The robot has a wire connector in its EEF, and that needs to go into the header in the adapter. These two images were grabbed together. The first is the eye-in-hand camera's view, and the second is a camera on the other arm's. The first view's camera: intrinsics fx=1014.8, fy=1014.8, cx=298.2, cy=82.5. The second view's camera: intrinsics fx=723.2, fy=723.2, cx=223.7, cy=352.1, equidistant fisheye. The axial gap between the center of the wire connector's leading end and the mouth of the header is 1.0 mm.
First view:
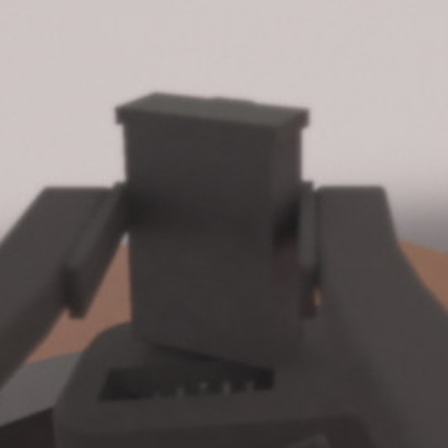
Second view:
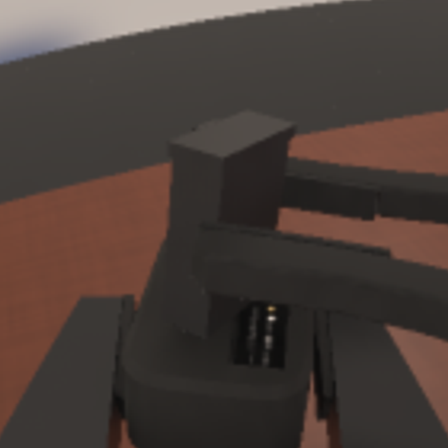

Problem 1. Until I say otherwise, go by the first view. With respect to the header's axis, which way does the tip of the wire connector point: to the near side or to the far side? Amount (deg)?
4° to the far side

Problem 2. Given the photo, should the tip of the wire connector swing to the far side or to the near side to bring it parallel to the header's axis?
Near side

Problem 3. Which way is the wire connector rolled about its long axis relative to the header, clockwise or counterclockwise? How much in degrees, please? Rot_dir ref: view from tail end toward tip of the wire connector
25° clockwise

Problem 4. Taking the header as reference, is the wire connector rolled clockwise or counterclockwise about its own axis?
Clockwise

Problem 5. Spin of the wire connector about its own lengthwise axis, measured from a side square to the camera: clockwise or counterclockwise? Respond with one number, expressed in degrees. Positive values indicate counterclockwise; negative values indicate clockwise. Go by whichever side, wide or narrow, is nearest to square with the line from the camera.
-31

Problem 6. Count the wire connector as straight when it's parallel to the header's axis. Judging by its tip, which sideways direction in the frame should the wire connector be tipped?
Right

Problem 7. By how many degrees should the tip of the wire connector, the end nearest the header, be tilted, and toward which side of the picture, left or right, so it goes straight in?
4° to the right

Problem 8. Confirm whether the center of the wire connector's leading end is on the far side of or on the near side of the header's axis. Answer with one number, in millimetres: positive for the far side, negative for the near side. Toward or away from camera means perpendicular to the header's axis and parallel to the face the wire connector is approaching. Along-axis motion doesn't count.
6.4

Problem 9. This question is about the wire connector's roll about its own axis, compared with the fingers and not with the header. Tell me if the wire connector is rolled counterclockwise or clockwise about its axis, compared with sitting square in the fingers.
Clockwise

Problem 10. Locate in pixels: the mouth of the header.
[188, 378]

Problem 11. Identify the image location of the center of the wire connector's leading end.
[217, 340]

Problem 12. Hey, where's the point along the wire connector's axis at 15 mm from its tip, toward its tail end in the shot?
[214, 214]

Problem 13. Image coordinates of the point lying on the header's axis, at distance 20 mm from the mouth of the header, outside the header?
[168, 197]

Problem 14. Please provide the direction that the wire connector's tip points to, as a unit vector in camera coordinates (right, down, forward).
[0.01, 0.98, 0.22]

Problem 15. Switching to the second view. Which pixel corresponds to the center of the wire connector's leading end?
[217, 304]

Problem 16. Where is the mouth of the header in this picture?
[261, 325]

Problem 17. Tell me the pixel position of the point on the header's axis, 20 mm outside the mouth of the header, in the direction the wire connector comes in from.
[271, 204]

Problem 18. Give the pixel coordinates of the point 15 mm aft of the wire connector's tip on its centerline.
[227, 213]

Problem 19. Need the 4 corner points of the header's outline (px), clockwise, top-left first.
[240, 287], [290, 292], [284, 369], [226, 363]

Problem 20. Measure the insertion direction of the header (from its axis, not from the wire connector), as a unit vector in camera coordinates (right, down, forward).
[-0.04, 0.76, 0.64]

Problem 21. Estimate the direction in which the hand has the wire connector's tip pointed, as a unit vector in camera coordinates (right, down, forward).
[-0.10, 0.81, 0.58]

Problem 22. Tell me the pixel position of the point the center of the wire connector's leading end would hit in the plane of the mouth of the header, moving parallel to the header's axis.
[216, 310]

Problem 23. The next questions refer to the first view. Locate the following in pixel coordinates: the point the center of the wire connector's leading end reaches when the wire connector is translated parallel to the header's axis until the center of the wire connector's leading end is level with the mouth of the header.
[218, 349]

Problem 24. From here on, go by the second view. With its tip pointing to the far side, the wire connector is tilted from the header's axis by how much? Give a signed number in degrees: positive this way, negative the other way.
-4

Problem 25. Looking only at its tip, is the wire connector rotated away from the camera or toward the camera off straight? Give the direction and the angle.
Toward the camera, 4°

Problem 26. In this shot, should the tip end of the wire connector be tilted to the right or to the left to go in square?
It should be tilted to the right.

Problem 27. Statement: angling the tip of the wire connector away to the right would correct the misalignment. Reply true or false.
true
